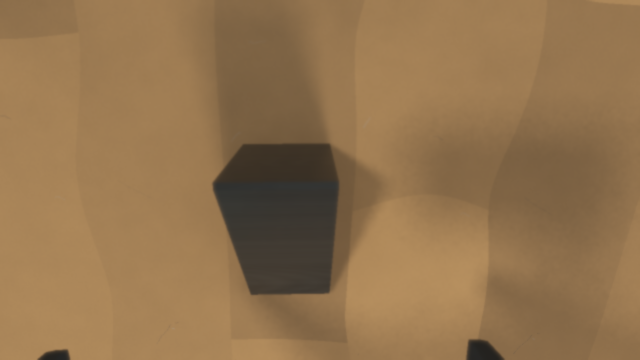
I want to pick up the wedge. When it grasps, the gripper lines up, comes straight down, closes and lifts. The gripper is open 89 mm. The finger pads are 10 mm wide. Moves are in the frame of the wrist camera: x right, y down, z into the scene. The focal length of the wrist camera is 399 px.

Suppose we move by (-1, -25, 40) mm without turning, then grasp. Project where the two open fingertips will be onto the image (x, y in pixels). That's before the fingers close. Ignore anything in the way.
(146, 229) and (419, 223)

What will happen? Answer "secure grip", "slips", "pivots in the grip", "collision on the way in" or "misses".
secure grip
